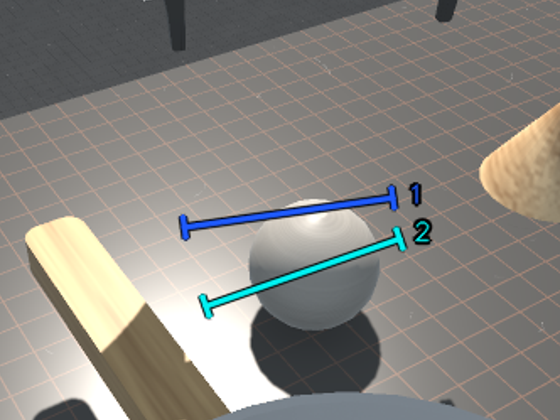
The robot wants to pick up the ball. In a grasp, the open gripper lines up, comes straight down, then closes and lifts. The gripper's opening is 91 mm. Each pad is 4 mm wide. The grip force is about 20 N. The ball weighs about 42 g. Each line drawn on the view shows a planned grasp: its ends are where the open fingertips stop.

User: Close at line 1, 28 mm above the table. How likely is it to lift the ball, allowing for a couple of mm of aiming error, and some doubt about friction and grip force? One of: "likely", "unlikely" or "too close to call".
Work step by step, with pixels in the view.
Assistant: Open fingertips: (184, 227) and (392, 197)
Way in: clear.
Between the pads: nothing. They close 3 mm to the side of it.
Answer: unlikely
